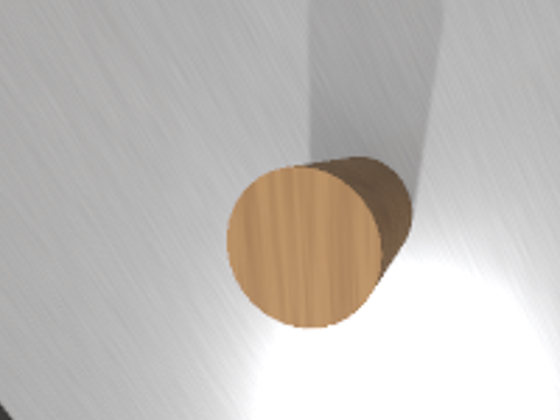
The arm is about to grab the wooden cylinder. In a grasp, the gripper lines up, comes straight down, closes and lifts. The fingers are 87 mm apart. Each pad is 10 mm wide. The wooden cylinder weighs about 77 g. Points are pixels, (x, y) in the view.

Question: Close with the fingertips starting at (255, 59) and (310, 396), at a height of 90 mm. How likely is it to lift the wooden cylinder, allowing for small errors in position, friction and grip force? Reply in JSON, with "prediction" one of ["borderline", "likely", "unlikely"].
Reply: {"prediction": "borderline"}
